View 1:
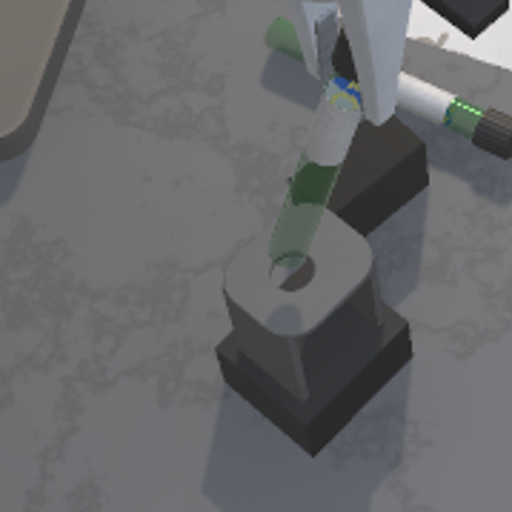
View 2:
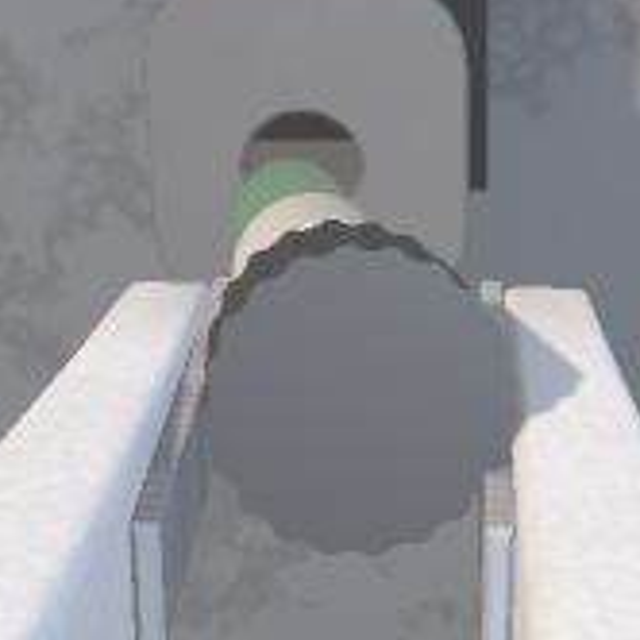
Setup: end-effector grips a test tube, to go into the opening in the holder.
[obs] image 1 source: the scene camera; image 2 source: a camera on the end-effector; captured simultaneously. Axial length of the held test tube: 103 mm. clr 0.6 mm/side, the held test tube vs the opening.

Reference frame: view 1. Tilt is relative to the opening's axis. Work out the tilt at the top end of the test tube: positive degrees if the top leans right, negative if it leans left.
+19°
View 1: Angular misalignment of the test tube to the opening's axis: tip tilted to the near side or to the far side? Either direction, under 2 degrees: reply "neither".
Near side
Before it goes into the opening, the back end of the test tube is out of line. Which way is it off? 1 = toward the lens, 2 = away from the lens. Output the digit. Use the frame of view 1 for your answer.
2
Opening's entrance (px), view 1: (292, 271)
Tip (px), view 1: (286, 253)
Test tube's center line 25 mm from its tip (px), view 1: (304, 203)
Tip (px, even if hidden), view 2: (290, 213)
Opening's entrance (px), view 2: (303, 169)
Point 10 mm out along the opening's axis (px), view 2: (294, 204)
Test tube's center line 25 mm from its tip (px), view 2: (299, 237)
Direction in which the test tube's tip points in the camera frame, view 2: [-0.13, -0.05, 0.99]
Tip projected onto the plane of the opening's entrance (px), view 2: (300, 173)
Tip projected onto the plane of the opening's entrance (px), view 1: (290, 271)
